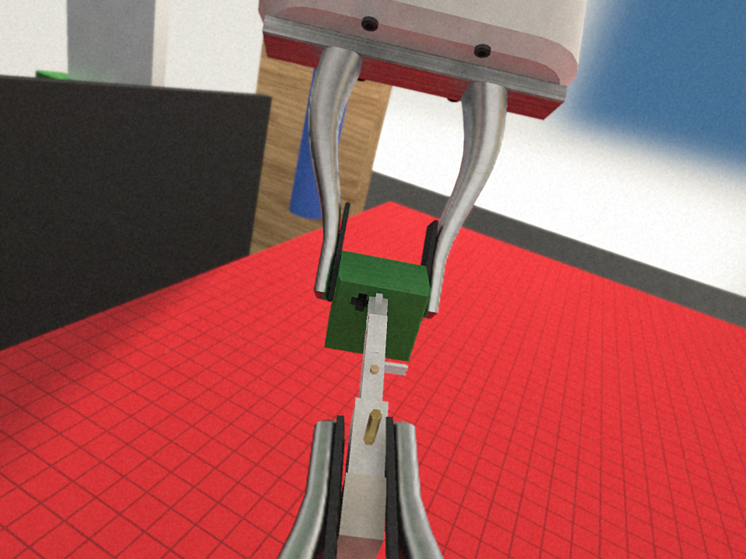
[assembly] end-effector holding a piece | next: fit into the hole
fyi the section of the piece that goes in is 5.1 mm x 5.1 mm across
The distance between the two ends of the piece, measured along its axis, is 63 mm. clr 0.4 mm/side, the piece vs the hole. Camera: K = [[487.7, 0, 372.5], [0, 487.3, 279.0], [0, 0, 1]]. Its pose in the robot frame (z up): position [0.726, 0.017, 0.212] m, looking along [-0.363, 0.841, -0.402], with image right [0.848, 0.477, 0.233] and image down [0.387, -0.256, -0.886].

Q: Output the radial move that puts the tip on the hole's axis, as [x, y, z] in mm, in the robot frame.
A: [-3.7, -1.8, -2.9]
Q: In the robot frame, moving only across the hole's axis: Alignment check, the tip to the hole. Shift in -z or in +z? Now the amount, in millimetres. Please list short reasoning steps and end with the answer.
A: Move right ≈ -4.7 mm, along [0.85, 0.48, 0.21]
Move away from the camera ≈ 1.9 mm, along [0.13, 0.20, -0.97]
z: -4.7 × 0.21 + 1.9 × -0.97 = -2.8 mm
Answer: -z, 2.8 mm
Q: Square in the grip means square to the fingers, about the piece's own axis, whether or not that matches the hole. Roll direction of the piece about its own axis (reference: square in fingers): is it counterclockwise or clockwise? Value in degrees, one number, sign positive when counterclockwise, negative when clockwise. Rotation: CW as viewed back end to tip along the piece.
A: -7
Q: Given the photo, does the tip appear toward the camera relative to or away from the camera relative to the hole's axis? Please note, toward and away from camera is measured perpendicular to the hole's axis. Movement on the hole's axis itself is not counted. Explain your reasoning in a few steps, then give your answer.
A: Tip at [378, 299], hole at [361, 302]
Gap along the axis ≈ 1.4 mm
Pushed straight in, it lands at [378, 296]
Its miss has a component of 5.9 px toward the camera
Scale that way ≈ 3.04 px/mm
Offset = 5.9 / 3.04 = 1.9 mm
Answer: toward
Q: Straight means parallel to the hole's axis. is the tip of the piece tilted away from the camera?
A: no
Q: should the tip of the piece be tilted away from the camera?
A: yes
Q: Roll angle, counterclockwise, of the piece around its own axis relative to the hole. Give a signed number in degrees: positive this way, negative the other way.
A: +3
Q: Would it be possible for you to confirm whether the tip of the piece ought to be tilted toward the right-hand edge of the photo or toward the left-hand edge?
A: It ought to be tilted toward the left-hand edge.
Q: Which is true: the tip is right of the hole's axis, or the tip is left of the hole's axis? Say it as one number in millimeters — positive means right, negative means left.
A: +4.7
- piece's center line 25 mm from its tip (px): [371, 375]
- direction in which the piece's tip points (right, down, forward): [0.07, -0.68, 0.73]
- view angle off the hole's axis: 33°
